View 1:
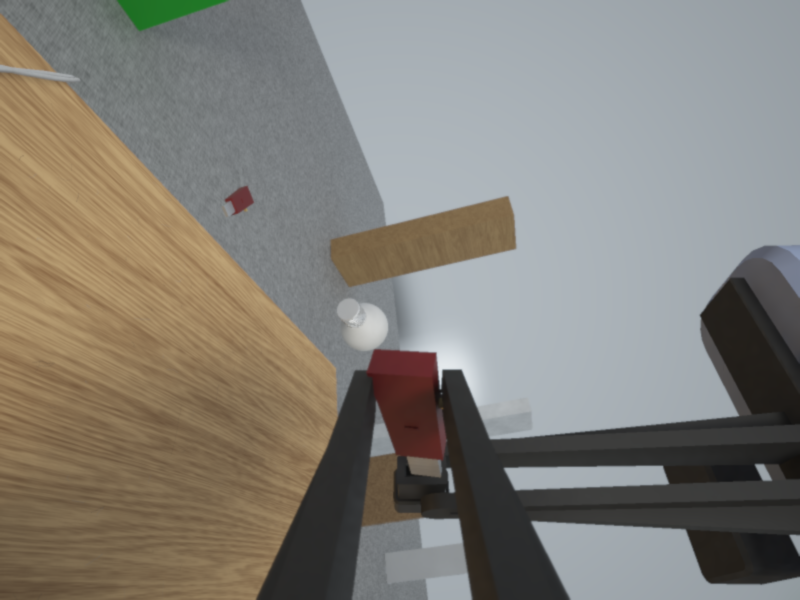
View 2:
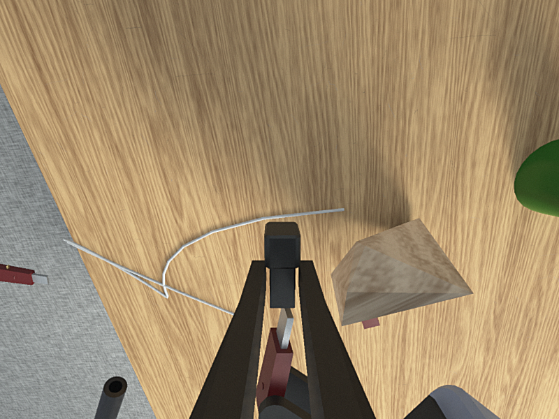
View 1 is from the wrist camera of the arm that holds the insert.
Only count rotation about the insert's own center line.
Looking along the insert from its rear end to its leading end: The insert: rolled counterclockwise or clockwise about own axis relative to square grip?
Clockwise
